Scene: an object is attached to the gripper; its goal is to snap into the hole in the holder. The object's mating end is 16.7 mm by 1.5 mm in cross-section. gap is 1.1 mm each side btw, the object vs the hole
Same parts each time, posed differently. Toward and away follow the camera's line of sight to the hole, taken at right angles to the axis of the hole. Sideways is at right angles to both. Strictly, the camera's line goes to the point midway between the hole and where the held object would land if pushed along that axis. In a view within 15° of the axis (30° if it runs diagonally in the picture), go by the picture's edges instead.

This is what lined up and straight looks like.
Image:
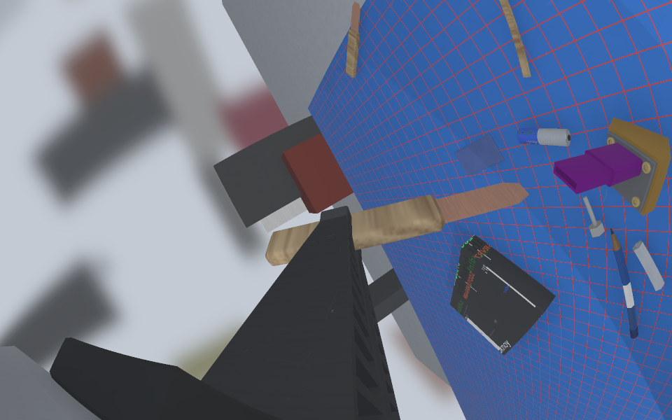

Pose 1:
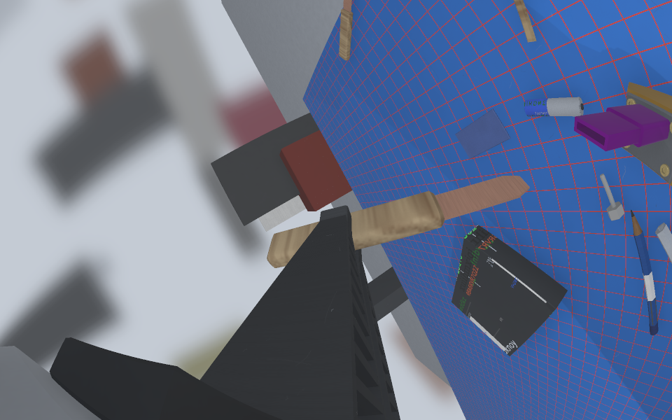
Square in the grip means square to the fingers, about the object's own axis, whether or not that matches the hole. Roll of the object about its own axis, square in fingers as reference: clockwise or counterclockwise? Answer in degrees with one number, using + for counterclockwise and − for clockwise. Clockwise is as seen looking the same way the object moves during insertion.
-2
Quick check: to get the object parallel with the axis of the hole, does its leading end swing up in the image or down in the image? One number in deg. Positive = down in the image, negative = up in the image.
+2
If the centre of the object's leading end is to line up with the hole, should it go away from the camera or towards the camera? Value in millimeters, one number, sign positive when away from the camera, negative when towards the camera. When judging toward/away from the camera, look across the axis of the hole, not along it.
-27
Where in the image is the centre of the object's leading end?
(524, 181)
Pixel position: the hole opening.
(590, 132)

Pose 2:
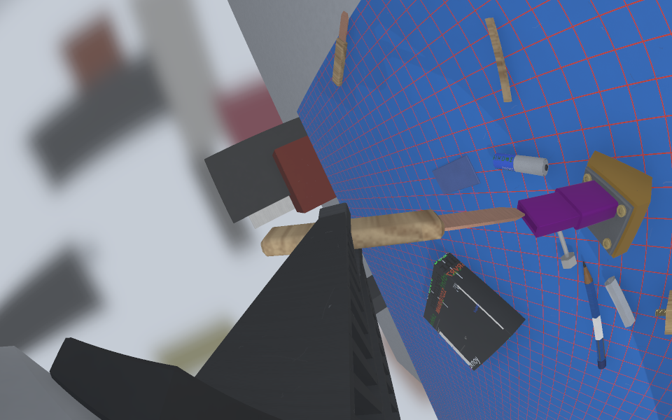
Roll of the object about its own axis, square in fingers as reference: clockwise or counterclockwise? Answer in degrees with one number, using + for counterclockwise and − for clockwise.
+18
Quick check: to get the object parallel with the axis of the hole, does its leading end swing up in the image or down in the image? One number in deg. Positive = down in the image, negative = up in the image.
-3
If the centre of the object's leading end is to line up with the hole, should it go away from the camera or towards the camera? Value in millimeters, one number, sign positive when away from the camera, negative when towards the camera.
-4
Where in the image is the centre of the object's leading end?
(520, 211)
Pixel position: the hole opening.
(527, 218)

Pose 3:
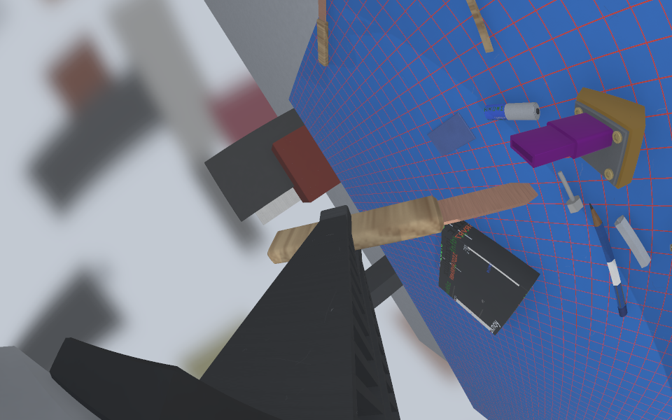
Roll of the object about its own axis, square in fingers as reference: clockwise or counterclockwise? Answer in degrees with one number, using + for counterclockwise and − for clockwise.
+3
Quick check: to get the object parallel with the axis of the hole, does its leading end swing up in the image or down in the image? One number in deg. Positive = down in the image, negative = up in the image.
-3
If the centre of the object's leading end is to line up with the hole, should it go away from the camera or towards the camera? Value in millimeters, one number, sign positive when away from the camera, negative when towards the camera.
+11
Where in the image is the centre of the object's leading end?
(533, 189)
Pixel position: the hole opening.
(521, 150)

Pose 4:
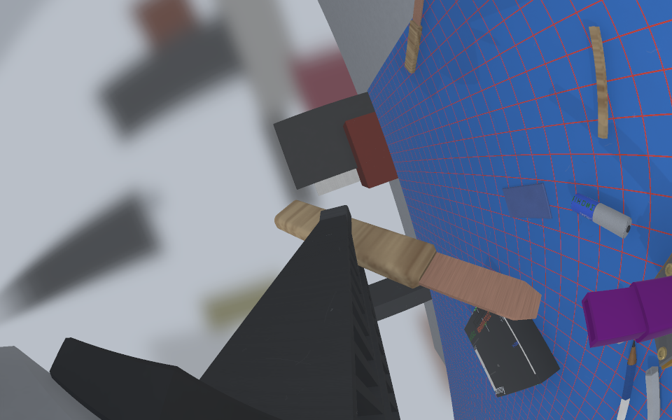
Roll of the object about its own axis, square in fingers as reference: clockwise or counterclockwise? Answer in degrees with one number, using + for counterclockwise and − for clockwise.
+2
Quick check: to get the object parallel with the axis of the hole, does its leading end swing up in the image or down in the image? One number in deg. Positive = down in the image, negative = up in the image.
-19
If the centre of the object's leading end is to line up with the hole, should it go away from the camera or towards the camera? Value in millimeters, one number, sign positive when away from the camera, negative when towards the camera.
+11
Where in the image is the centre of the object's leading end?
(538, 306)
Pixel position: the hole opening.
(589, 319)

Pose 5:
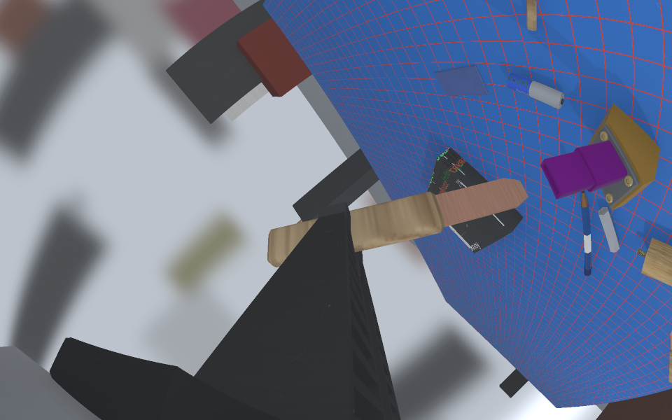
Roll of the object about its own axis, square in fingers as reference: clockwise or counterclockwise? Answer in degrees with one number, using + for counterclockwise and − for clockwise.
-21
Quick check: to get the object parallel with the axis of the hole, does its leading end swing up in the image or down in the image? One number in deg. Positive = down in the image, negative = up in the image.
0
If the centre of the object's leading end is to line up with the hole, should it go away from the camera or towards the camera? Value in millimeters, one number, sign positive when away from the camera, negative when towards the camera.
+10
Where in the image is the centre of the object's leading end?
(523, 188)
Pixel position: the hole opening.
(550, 179)

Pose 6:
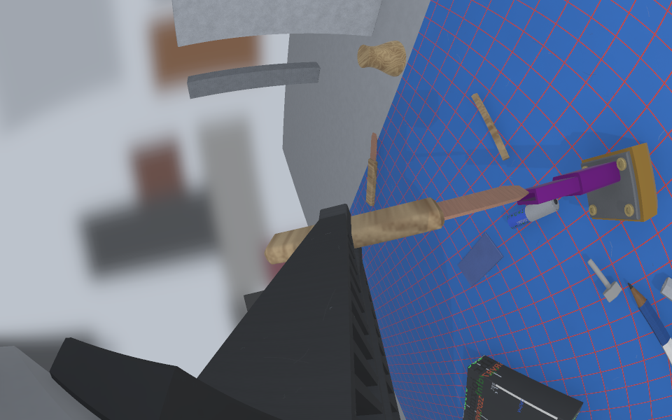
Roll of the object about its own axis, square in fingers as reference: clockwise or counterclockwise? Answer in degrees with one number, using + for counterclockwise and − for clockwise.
+13
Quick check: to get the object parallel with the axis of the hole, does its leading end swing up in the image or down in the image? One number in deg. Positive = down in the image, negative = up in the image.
0
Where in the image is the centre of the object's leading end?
(523, 189)
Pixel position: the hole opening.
(525, 197)

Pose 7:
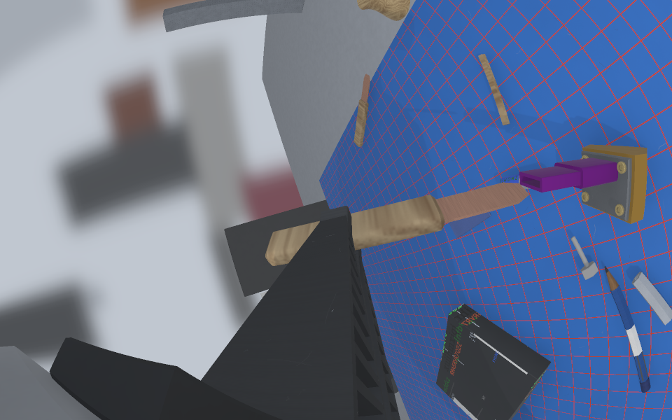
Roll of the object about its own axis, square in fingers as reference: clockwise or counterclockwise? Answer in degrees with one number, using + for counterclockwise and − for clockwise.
0
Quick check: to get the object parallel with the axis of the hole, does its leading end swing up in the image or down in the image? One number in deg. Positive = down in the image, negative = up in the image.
+4
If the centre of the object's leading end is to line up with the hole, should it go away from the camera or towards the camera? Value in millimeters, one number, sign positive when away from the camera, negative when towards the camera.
+5
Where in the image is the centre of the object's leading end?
(523, 189)
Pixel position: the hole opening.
(530, 181)
